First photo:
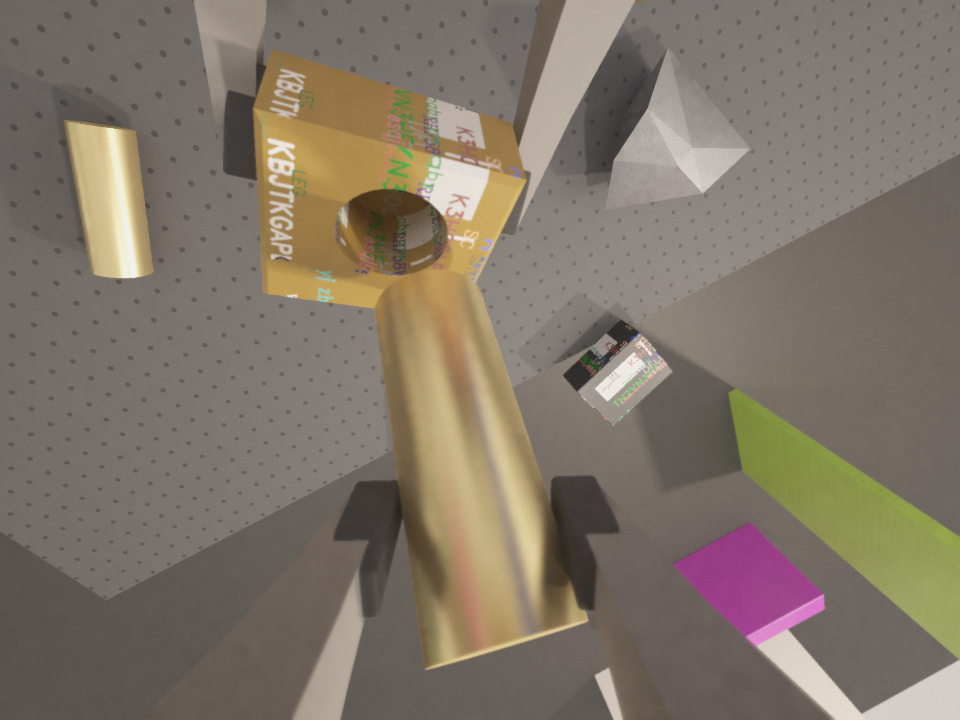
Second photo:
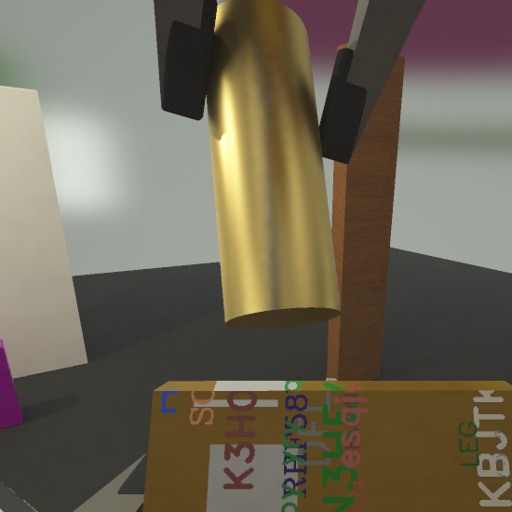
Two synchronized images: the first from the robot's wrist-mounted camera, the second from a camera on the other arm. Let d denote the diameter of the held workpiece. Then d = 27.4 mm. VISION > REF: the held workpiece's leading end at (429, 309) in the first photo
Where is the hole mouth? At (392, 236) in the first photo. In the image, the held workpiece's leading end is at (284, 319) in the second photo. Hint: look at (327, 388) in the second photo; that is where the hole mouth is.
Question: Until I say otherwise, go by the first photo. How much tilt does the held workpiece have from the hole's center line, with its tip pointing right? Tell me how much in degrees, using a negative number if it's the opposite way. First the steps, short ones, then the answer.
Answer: Tip at (429, 309)
50 mm back along its center line: (474, 503)
If it were straight, that would be at (440, 511)
The difference has a component of 33.6 px right
At about 5.2 px/mm, that's 33.6 / 5.2 = 6.5 mm
Its rear end leans asin(6.5 / 50) = 7° that way, so its tip points left
So: -7
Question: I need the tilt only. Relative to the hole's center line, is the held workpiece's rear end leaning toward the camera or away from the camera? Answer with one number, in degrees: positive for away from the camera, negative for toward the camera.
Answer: -2
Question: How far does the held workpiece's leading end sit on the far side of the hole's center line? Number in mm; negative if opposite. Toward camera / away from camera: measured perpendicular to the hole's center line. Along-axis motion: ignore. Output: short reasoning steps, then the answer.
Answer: The first photo: tip at (429, 309), hole at (392, 236)
The second photo: tip at (284, 319), hole at (327, 388)
Let g be the gap along the axis, d the offset away from the first photo's camera, and s the offset to the right in the first photo
s ≈ 8.7 mm
In the first photo it looks 17.4 mm out along the axis: 0.67 g + 0.74 d - 0.04 s = 17.4
In the second photo it looks 16.3 mm out along the axis: 1.0 g - 0.06 d + 0.01 s = 16.3
Solving: g = 16.7 mm, d = 8.8 mm
So: 8.8
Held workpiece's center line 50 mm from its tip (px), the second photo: (264, 126)
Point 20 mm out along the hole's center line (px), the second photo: (328, 298)
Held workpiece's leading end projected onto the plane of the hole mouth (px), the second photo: (282, 390)
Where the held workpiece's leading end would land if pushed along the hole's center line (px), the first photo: (426, 261)
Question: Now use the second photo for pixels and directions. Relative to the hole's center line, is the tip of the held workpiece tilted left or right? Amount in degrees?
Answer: Right, 7°
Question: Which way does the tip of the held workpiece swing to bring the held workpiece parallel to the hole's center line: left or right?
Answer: Left
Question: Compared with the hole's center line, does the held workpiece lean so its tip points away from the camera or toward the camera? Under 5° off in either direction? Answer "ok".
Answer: ok
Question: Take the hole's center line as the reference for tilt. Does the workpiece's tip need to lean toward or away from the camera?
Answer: It needs to lean toward the camera.
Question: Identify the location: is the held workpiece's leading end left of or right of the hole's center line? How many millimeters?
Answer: Left, 10.0 mm
